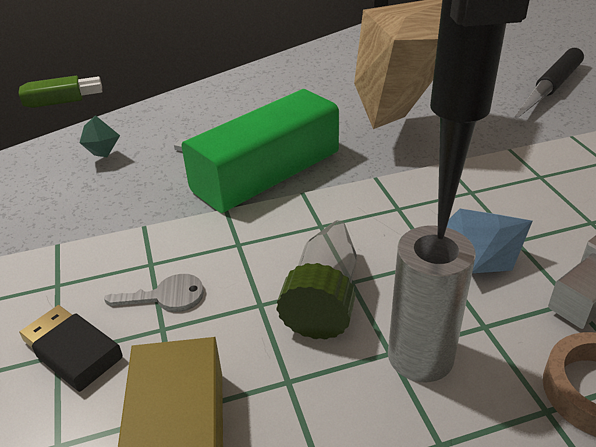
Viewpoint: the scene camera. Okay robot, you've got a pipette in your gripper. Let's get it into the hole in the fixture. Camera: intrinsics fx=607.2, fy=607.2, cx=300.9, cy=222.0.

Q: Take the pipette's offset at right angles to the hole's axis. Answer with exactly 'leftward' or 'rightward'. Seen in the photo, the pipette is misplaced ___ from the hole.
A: rightward

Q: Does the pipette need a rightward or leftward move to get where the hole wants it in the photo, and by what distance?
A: Leftward, 1 mm
